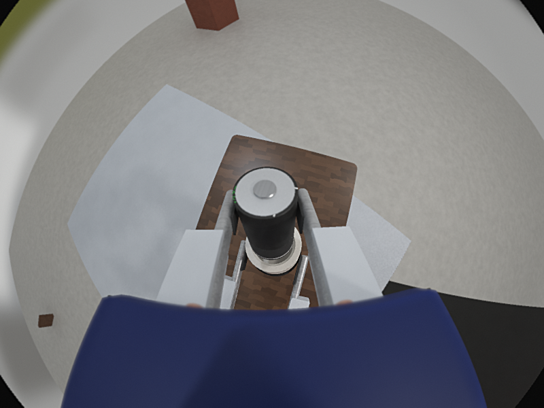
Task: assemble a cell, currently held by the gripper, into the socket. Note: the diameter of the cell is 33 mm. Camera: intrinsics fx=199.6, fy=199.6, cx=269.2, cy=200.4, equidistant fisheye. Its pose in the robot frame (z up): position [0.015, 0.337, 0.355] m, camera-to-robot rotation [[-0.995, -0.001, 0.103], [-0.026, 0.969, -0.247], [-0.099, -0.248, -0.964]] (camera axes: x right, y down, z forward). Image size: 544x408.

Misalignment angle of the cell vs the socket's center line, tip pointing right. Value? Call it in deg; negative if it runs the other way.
-1
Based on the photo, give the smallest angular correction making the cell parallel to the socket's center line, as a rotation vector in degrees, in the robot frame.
[-10, 1, 0]
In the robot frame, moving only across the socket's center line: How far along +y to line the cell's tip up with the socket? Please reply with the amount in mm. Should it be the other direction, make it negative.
0.0
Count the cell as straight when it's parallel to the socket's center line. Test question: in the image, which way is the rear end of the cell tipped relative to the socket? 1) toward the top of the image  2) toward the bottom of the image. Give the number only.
1
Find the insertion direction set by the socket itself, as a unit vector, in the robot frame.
[0.01, 0.17, -0.99]
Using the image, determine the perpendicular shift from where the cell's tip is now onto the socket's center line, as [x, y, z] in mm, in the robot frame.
[0.1, 0.0, 0.0]
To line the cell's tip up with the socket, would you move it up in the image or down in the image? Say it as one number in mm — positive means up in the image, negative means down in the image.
0.0
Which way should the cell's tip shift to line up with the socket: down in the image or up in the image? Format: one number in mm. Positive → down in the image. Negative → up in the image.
0.0
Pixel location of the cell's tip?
(271, 239)
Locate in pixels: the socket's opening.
(273, 244)
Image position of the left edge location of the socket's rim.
(253, 244)
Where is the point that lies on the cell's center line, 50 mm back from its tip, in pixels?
(266, 202)
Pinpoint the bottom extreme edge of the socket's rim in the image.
(273, 263)
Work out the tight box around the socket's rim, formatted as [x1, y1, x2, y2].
[253, 225, 292, 263]
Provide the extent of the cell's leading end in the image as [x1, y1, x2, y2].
[250, 220, 293, 260]
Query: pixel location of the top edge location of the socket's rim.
(272, 225)
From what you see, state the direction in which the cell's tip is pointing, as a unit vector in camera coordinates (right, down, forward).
[0.06, 0.57, 0.82]
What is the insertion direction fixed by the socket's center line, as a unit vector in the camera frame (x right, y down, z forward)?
[0.09, 0.41, 0.91]
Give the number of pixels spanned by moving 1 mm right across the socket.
1.2
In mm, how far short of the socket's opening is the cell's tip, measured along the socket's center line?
Unclear when looking along the axis: probably 10 to 28 mm. A side view would settle it.
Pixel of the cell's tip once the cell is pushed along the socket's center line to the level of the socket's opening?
(273, 244)
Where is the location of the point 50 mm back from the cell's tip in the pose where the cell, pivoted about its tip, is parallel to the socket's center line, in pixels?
(263, 217)
